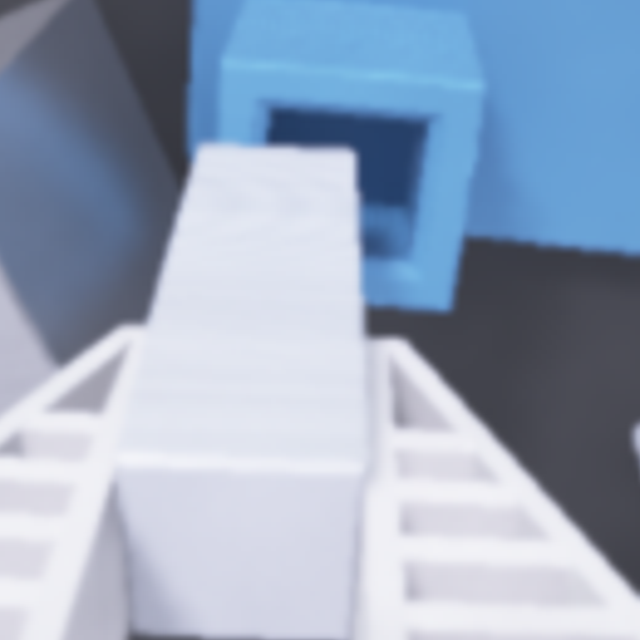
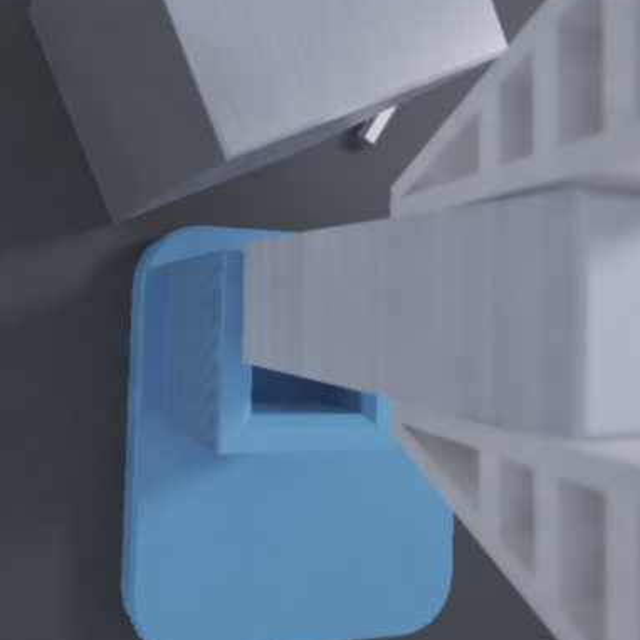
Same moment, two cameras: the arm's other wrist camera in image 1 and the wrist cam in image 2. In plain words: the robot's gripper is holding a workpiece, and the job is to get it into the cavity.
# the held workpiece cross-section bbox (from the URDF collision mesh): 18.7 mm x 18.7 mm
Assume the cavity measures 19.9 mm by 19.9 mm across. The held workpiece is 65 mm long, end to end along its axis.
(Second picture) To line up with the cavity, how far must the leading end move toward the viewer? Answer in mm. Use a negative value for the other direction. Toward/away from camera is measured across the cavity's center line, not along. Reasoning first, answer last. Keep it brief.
The second picture: leading end at [296, 302], cavity at [314, 353]
The first picture: leading end at [274, 215], cavity at [341, 192]
Let g be the gap along the axis, d the offset away from the second picture's camera, and s the offset downward in the second picture
s ≈ -8.0 mm
In the second picture it looks -3.7 mm out along the axis: 0.45 g + 0.89 d + 0.07 s = -3.7
In the first picture it looks 3.3 mm out along the axis: 0.41 g - 0.91 d + 0.06 s = 3.3
Solving: g = 0.7 mm, d = -3.9 mm
Final answer: -3.9
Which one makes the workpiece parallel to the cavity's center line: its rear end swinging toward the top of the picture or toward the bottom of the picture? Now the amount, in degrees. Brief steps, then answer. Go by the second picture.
Leading end at [296, 302]
50 mm back along its center line: [531, 310]
If it were straight, that would be at [521, 297]
The difference has a component of 12.9 px toward the bottom of the picture
At about 10.46 px/mm, that's 12.9 / 10.46 = 1.2 mm
Its rear end leans asin(1.2 / 50) = 1° that way, so its leading end points toward the top of the picture
Final answer: Up, 1 degree
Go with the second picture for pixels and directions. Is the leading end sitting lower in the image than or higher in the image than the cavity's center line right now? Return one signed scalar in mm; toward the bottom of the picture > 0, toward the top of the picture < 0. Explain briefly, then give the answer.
Leading end at [296, 302], cavity at [314, 353]
Gap along the axis ≈ 0.6 mm
Pushed straight in, it lands at [294, 302]
Its miss has a component of 50.1 px toward the top of the picture
Scale that way ≈ 6.23 px/mm
Offset = 50.1 / 6.23 = 8.0 mm
Final answer: -8.0
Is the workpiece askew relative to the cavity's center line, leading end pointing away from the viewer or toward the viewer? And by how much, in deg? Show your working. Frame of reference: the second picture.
If it were straight, the workpiece would be seen about 25° from end-on
It's seen about 26° from end-on
Its rear end leans 26 - 25 = 1° away from the viewer, so its leading end points toward the viewer
Final answer: Toward, 1 degree
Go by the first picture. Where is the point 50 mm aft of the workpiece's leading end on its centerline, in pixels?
[250, 447]
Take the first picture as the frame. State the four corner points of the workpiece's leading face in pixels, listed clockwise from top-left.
[206, 148], [348, 154], [339, 279], [205, 274]
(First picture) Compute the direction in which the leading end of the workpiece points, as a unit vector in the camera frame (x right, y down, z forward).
[-0.05, -0.58, 0.81]
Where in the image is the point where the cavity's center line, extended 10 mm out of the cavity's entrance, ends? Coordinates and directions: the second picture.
[344, 357]
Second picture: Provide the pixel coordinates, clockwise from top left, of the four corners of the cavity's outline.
[258, 289], [370, 294], [367, 415], [254, 415]
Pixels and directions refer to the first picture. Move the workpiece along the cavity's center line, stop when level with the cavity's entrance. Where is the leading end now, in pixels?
[275, 213]
